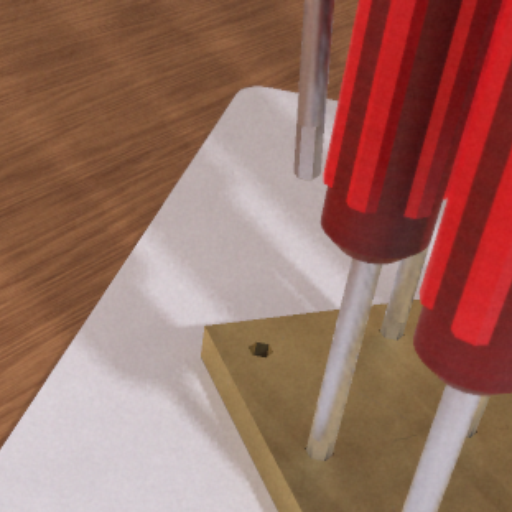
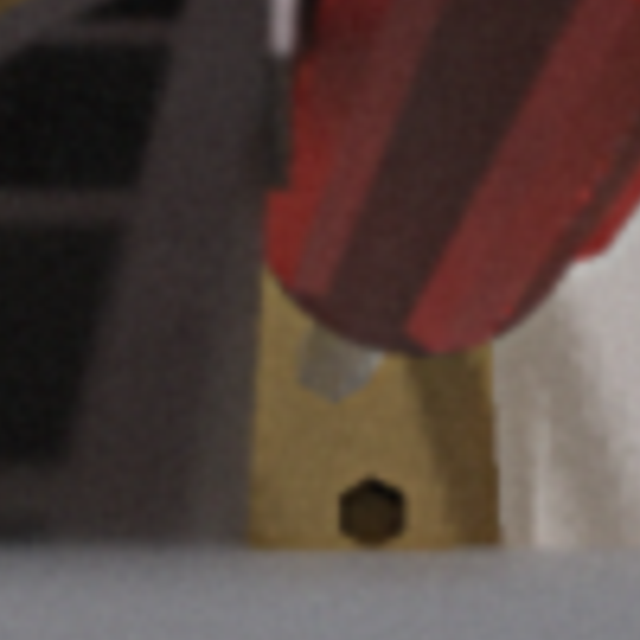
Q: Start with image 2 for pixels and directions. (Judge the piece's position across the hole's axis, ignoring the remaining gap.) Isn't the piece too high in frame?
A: Yes
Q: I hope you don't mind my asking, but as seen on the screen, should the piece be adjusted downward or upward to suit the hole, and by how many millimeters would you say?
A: Downward, 1.0 mm
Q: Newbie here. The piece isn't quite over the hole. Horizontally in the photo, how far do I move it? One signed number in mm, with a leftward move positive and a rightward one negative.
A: -2.3 mm
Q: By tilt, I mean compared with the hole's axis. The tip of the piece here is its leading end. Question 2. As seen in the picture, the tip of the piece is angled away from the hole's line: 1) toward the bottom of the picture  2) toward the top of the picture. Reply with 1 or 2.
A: 2
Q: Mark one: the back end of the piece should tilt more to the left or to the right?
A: left
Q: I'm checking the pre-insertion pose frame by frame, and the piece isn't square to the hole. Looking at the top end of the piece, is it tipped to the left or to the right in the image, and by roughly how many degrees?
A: To the right, about 5°
